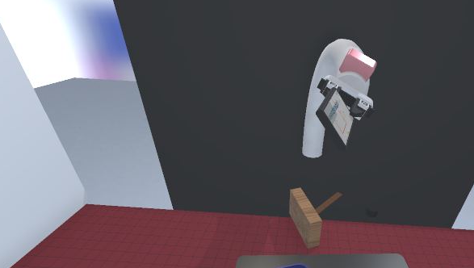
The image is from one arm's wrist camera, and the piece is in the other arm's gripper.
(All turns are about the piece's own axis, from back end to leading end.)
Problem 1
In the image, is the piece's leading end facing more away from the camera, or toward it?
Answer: Toward

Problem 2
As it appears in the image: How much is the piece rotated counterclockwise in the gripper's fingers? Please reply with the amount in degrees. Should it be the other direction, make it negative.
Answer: -28

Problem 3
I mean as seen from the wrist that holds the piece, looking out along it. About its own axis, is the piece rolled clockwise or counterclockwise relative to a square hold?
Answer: Counterclockwise
